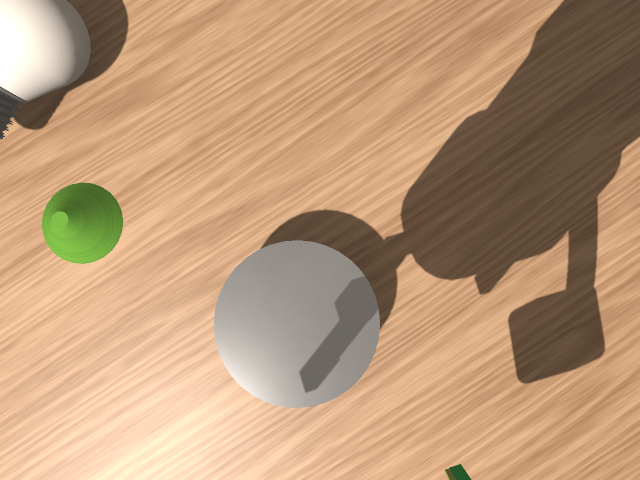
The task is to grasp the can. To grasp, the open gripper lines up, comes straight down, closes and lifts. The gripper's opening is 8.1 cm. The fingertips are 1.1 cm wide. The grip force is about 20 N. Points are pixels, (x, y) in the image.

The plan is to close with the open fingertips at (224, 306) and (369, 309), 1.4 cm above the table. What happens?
A finger hits the can on the way in.
